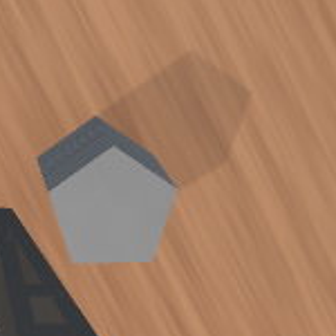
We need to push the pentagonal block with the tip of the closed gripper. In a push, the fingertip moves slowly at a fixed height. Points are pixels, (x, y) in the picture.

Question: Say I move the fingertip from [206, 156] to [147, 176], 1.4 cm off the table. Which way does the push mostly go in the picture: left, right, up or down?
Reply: left

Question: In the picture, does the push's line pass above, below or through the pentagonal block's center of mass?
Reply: Through it

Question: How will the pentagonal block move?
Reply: It slides along with almost no turn.
